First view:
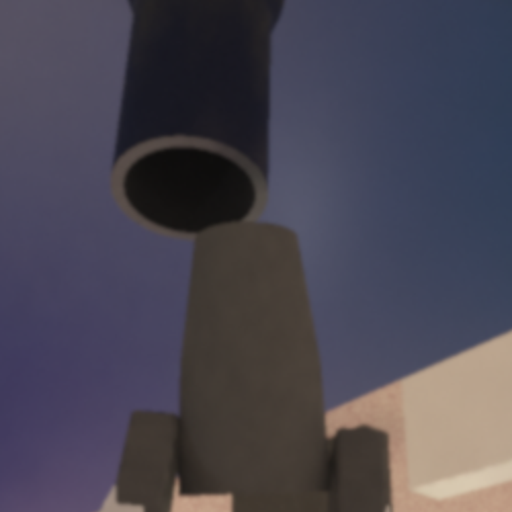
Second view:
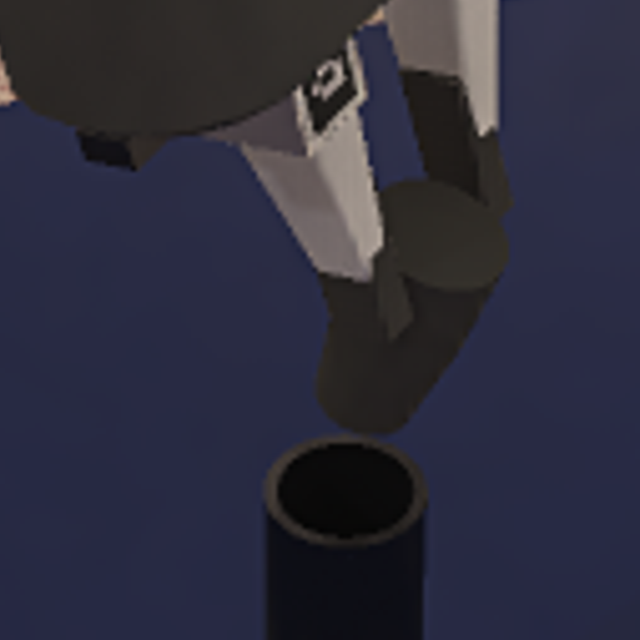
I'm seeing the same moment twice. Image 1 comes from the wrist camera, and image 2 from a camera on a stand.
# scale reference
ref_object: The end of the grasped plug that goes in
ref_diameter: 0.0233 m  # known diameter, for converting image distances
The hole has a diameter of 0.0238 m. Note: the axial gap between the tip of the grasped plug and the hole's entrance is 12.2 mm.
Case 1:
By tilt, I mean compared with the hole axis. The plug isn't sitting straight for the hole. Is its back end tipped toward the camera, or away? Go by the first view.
Away
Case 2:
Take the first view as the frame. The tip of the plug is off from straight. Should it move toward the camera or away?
away
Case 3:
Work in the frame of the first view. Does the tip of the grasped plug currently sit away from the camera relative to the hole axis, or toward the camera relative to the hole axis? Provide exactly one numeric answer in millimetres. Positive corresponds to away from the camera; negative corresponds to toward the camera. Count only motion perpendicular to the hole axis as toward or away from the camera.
-3.8
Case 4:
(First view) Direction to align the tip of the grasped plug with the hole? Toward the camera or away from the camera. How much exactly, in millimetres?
away, 3.8 mm
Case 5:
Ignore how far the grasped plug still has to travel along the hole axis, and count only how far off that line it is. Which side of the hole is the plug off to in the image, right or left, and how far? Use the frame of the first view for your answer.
Right, 10.2 mm
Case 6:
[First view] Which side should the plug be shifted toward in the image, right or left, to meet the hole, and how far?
Left, 10.2 mm
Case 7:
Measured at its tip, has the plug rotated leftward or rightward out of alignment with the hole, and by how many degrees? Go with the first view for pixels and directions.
Leftward, 5°
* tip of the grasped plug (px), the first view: (246, 240)
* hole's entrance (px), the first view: (190, 193)
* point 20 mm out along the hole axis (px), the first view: (182, 287)
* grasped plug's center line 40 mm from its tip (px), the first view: (254, 477)
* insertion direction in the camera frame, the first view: [0.01, -0.90, 0.43]
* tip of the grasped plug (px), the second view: (363, 397)
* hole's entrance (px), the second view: (346, 490)
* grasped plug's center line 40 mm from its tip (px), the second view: (434, 244)
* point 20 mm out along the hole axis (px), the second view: (347, 405)
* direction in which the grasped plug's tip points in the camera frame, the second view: [-0.36, 0.63, 0.69]
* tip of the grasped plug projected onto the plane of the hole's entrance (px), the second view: (362, 448)
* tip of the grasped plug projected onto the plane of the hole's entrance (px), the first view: (248, 183)
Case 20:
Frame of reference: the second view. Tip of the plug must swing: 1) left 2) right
2
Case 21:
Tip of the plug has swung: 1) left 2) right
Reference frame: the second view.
1
